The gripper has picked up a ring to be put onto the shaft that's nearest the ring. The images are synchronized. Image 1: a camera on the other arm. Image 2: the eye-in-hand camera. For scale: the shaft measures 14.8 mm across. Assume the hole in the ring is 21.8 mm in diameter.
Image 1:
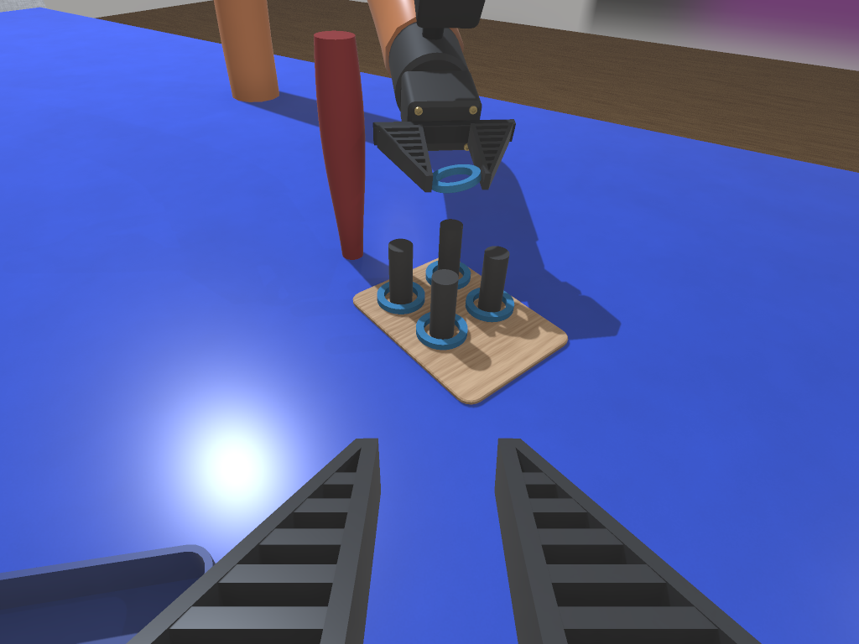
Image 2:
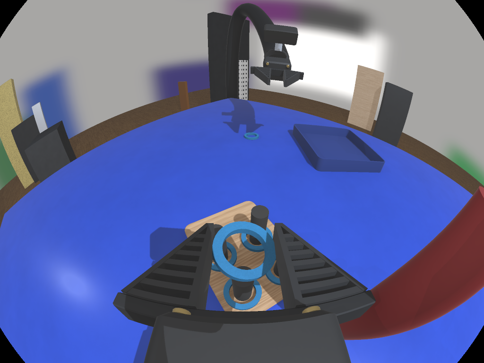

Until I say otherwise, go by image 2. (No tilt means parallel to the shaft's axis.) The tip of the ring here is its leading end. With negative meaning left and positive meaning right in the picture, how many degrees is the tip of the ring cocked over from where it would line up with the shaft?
-11°
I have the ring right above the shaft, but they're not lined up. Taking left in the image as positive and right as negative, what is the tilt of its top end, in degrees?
-11°
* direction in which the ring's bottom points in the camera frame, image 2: [-0.19, 0.71, 0.68]
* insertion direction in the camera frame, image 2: [0.00, 0.78, 0.63]
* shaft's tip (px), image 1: (451, 224)
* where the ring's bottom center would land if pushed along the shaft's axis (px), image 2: (242, 273)
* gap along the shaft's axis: 30 mm
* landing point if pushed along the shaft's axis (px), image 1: (452, 226)
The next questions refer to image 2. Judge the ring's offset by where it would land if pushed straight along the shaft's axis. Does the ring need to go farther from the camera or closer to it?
Closer to the camera, by 2 mm.
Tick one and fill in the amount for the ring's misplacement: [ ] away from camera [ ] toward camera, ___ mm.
Away from camera, 2 mm
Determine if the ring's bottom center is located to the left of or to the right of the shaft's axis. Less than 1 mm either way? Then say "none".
none
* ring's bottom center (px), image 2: (243, 251)
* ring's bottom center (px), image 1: (455, 181)
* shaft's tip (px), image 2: (243, 276)
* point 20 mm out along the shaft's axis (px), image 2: (243, 263)
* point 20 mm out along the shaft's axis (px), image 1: (453, 195)
